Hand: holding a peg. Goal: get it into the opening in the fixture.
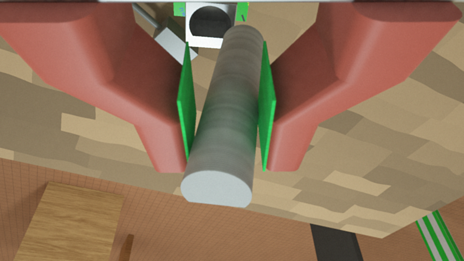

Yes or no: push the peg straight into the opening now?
No. Swing the peg's back end 8° to the right and 3° away from the viewer, pivoting on its leading end. Roll it 5° clockwise, as seen from its back end. Shift the peg 13.8 mm to the left and 4.3 mm toward the viewer. Then guide it straight in.
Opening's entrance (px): [210, 26]
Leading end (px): [243, 44]
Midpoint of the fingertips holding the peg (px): [226, 140]
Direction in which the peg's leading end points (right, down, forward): [0.12, -0.69, 0.71]
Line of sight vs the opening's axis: 29°
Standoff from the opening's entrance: 7.5 mm
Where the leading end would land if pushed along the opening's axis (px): [242, 35]
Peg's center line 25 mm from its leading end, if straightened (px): [246, 82]
